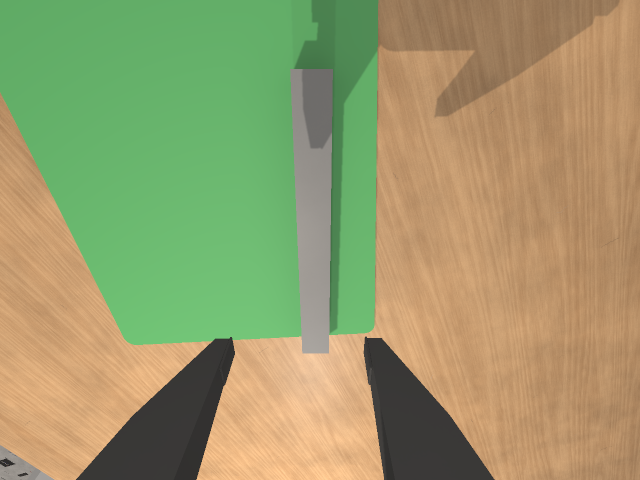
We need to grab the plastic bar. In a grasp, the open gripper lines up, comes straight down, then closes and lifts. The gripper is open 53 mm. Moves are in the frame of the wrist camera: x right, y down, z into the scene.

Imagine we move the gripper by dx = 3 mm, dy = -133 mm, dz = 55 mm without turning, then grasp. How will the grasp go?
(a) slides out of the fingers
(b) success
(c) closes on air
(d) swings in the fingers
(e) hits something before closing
b

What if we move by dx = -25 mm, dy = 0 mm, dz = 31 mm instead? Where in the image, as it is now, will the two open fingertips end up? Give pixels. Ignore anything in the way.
(202, 324) and (306, 323)

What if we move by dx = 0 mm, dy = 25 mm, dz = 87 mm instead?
(269, 338) and (346, 337)
